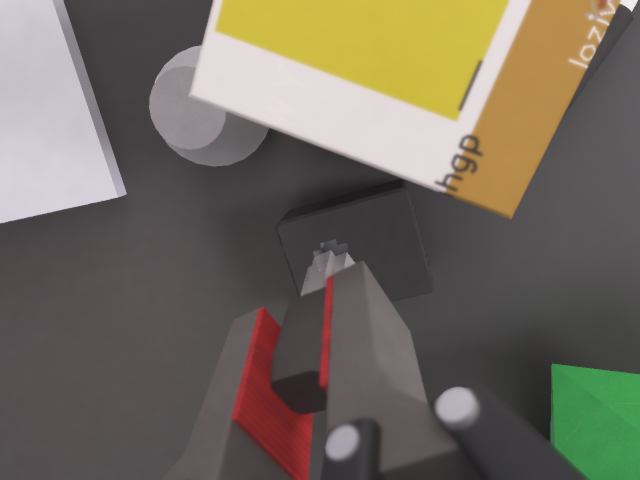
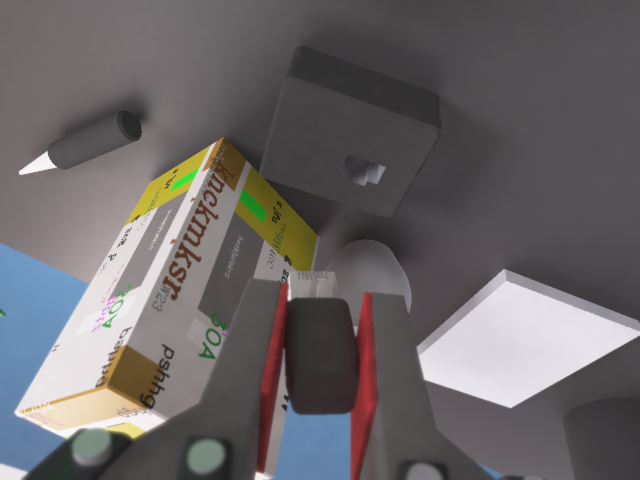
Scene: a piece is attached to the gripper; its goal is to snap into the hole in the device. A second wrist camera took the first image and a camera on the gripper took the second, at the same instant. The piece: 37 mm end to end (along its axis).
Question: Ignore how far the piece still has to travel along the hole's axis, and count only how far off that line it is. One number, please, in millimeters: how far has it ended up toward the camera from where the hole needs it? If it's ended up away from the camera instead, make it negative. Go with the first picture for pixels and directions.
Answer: +11.3 mm
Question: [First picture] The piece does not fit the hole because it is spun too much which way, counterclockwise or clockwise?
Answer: counterclockwise
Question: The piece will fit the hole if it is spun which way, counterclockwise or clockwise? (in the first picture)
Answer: clockwise
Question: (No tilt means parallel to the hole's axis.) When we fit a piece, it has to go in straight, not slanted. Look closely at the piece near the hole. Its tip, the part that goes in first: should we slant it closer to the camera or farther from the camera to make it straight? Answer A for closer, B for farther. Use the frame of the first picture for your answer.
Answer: B
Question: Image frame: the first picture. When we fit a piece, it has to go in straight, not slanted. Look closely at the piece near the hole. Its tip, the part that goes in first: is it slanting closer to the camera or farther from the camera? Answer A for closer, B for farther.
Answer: A
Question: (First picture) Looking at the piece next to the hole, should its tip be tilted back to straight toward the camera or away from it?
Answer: Its tip should be tilted back away from the camera.
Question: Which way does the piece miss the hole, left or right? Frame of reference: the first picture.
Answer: right
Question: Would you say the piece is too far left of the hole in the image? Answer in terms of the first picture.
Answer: No
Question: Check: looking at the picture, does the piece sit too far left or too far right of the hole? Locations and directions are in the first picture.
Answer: Too far right
